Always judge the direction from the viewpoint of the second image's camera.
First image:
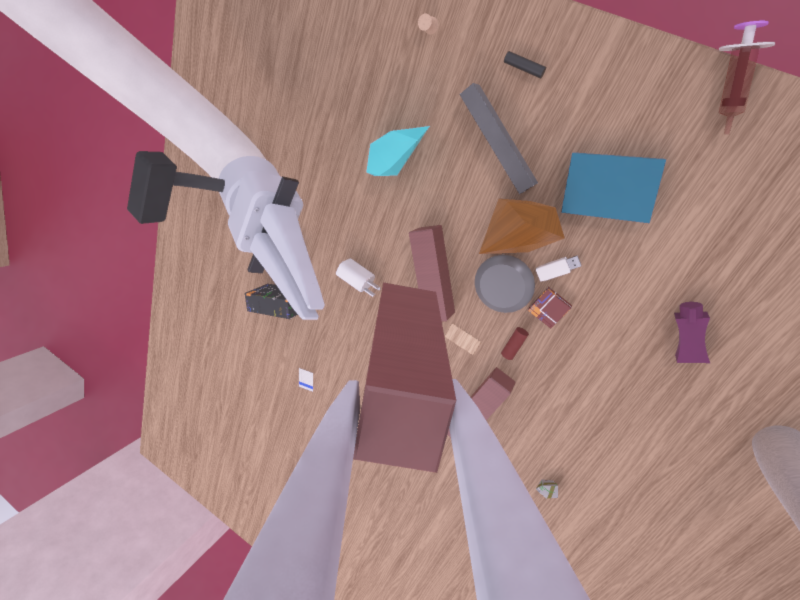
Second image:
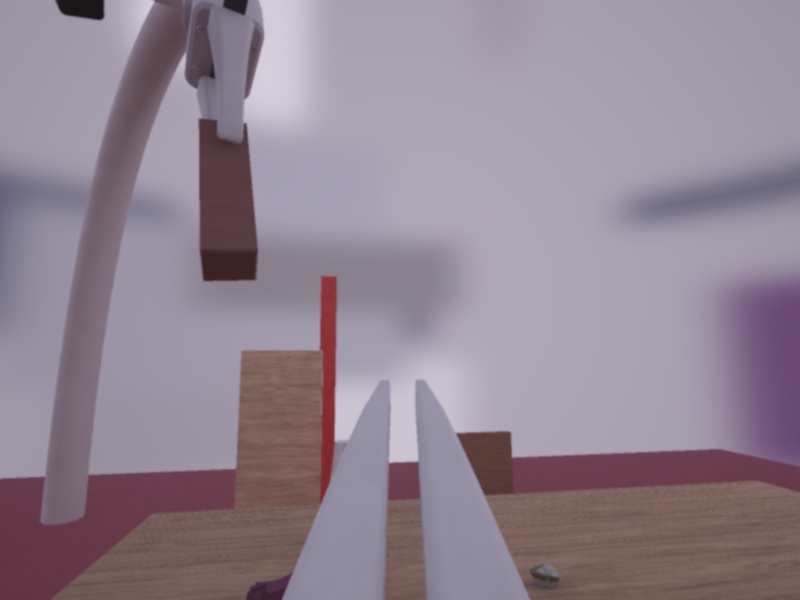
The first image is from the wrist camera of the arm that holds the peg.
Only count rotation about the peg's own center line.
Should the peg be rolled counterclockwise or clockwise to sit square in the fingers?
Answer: Clockwise
